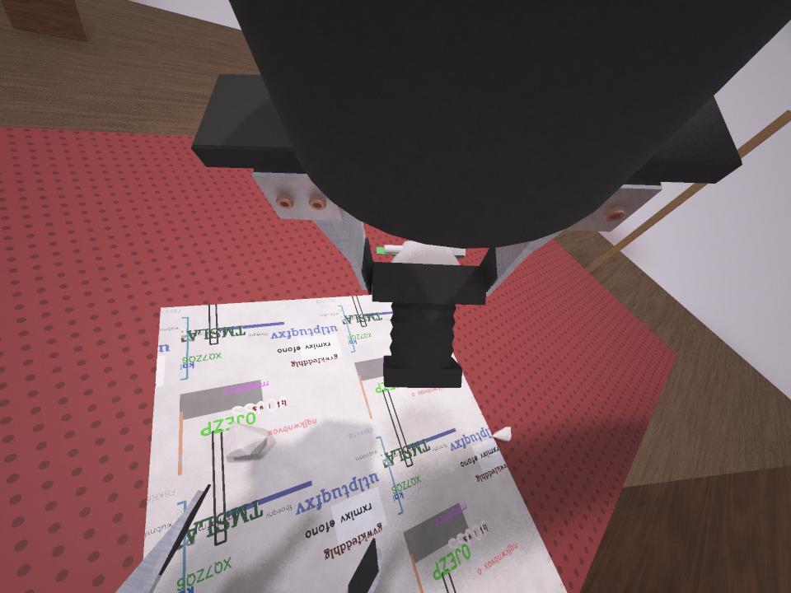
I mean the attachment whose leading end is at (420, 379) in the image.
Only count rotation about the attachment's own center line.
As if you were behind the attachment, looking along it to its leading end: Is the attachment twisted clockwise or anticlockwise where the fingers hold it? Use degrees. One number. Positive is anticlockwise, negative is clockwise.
7
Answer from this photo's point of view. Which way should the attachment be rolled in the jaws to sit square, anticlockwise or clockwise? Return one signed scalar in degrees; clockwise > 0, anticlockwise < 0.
7
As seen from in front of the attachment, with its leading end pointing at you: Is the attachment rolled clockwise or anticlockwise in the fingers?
Clockwise
